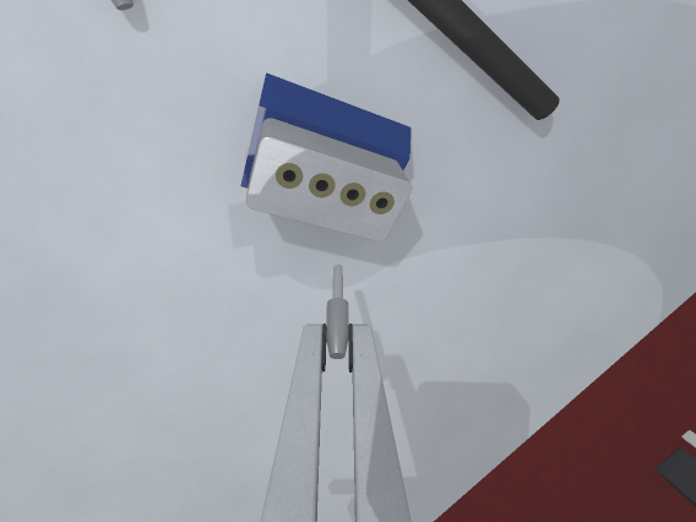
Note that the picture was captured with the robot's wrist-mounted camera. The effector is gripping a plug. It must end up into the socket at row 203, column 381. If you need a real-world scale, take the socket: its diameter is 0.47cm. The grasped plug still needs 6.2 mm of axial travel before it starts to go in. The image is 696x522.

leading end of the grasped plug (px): (337, 266)
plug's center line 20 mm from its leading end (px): (337, 308)
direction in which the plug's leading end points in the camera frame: [0.01, -0.79, 0.61]
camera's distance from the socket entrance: 14.3 cm
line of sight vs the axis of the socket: 32°
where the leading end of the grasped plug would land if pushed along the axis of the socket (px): (336, 257)
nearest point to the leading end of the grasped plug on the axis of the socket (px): (385, 211)
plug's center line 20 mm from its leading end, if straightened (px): (344, 299)
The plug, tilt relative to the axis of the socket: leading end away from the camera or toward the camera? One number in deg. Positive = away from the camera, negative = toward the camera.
-12
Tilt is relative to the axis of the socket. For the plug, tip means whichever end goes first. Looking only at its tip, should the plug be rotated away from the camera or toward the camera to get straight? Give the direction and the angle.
Away from the camera, 12°
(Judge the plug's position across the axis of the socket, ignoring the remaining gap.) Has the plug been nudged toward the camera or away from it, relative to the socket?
Away from it
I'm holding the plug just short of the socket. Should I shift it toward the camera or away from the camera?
I should shift it toward the camera.
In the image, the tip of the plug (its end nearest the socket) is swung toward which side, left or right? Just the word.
right
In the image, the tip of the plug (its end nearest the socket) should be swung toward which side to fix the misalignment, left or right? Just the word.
left
